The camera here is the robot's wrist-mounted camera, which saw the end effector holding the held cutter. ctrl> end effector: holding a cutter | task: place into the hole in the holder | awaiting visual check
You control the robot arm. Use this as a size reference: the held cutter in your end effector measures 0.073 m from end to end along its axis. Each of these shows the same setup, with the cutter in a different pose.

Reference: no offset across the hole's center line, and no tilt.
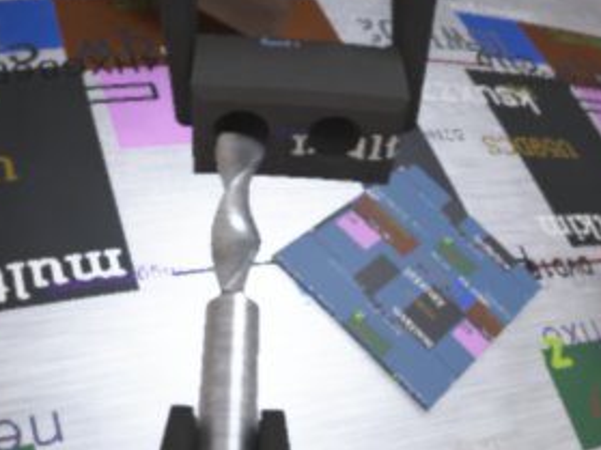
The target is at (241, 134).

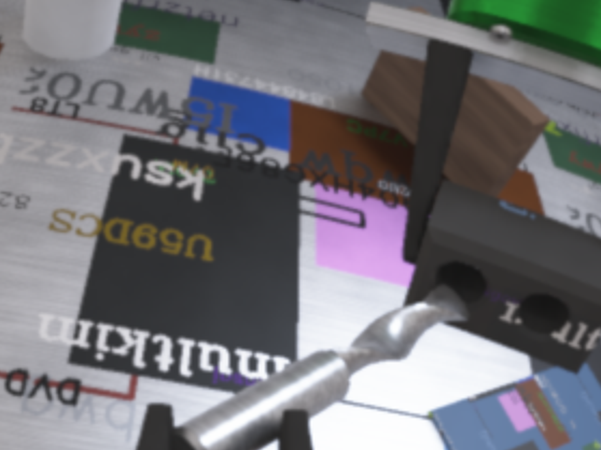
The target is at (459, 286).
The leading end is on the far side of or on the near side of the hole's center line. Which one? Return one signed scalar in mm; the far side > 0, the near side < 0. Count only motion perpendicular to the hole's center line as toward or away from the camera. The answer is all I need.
+3
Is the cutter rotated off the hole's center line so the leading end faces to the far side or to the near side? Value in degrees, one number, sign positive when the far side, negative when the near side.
+14

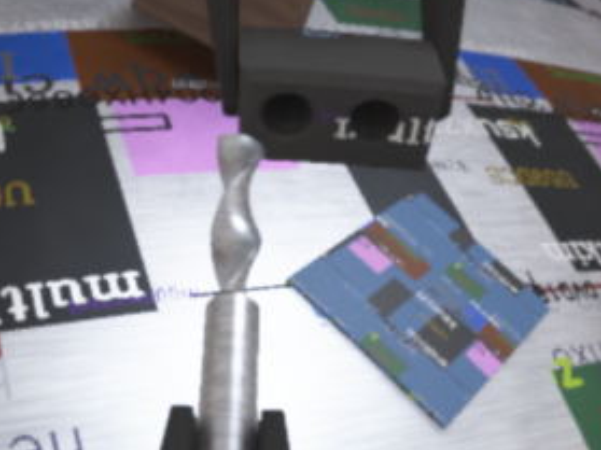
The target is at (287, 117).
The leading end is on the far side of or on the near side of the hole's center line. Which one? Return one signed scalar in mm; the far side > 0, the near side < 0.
-1
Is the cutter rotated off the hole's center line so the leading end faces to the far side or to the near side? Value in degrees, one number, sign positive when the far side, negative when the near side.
-4
